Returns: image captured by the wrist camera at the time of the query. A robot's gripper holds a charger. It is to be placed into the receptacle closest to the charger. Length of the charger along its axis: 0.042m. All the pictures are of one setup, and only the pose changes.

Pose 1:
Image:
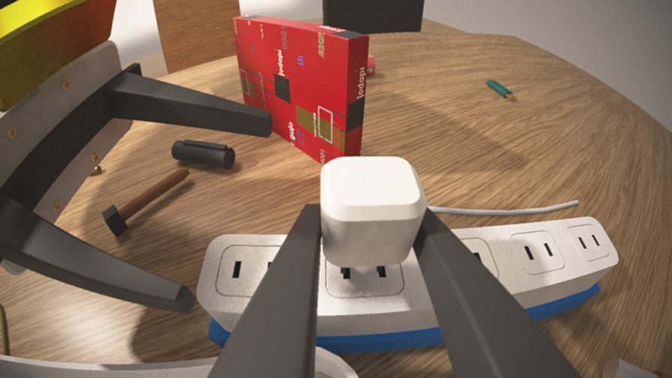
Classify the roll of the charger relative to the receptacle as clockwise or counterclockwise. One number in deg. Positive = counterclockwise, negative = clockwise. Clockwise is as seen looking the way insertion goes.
0.3
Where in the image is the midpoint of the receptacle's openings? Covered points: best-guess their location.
(364, 269)
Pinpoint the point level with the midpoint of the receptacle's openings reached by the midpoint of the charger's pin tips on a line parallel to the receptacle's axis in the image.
(359, 267)

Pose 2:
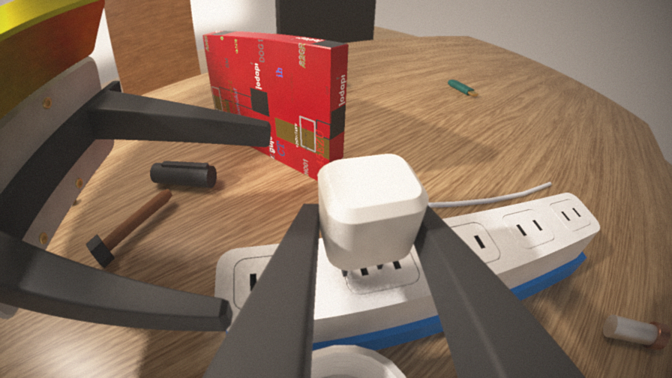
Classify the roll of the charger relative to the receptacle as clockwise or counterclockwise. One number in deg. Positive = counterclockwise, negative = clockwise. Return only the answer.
1.2
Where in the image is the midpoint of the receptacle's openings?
(379, 264)
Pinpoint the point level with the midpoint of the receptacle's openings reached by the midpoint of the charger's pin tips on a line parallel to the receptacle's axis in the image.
(359, 269)

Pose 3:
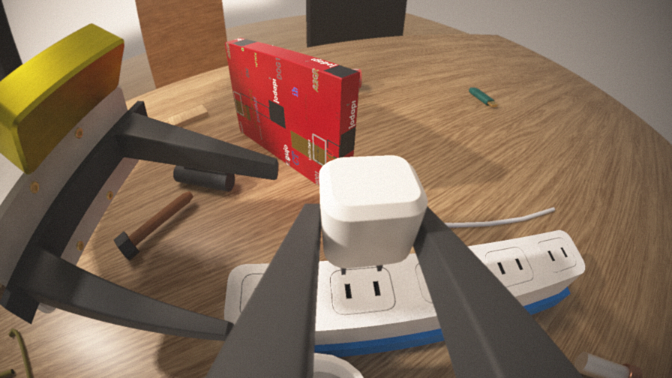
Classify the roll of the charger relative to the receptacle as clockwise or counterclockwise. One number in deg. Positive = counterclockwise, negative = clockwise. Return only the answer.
0.5
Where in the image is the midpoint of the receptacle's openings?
(362, 289)
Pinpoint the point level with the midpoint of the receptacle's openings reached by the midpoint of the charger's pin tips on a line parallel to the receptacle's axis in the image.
(354, 295)

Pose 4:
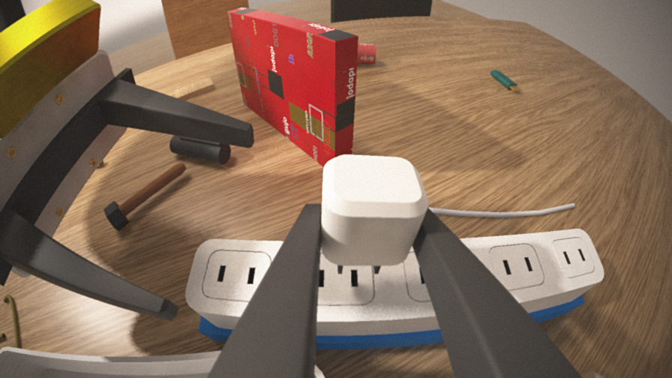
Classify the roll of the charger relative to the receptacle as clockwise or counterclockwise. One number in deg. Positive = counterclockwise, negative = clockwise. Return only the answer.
0.0
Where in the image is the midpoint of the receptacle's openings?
(337, 278)
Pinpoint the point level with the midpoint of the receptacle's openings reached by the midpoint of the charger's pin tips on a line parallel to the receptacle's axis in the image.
(355, 277)

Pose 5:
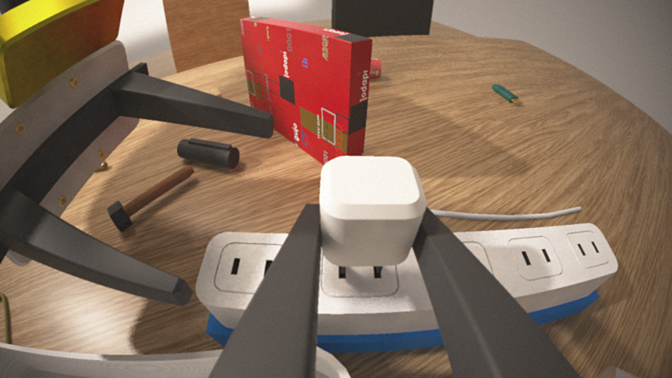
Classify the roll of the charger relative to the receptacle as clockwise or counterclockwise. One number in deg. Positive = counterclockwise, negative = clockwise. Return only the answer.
0.0
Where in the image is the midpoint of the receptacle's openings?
(359, 269)
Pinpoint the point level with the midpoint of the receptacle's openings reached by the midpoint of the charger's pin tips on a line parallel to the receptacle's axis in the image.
(359, 269)

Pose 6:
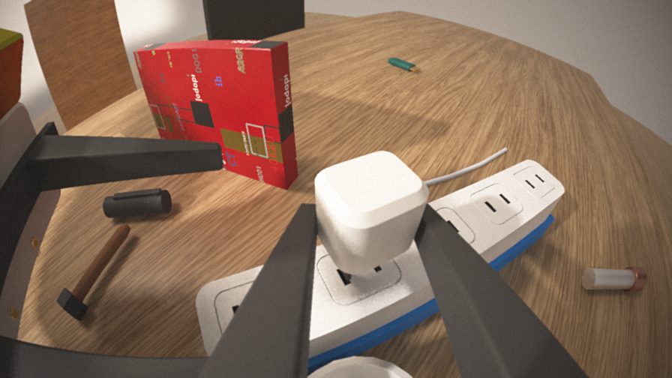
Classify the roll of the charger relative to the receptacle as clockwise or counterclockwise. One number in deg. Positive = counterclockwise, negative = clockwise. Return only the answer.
2.8
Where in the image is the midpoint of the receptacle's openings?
(359, 269)
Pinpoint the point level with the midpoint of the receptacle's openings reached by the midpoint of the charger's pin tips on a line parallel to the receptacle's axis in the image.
(359, 270)

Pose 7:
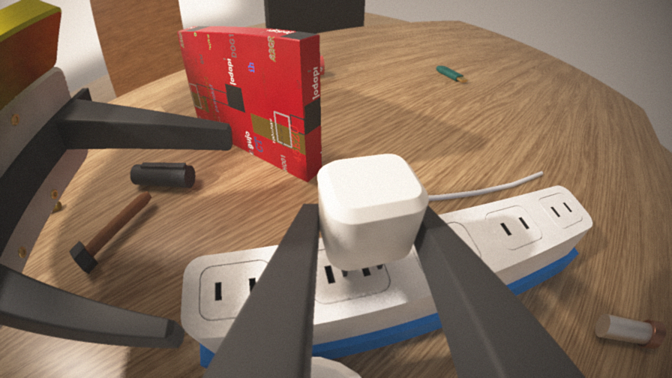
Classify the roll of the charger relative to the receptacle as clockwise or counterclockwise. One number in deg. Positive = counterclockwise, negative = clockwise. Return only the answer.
-0.1
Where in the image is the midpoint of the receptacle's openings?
(347, 270)
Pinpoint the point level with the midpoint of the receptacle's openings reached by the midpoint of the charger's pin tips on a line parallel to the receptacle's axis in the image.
(360, 266)

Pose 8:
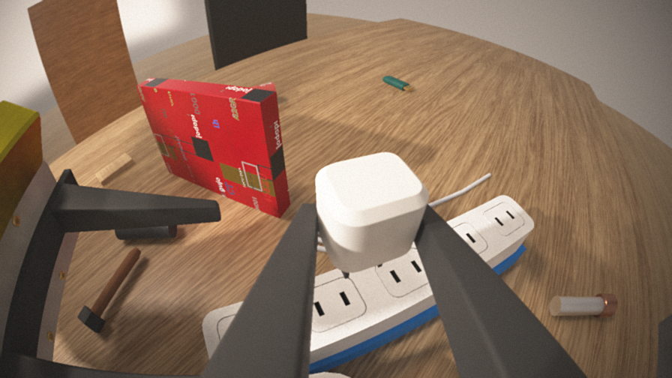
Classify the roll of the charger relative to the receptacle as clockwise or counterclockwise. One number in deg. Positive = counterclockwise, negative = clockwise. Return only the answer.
-3.7
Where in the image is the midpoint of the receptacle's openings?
(332, 303)
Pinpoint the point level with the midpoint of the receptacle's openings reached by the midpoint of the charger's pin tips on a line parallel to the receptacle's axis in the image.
(354, 302)
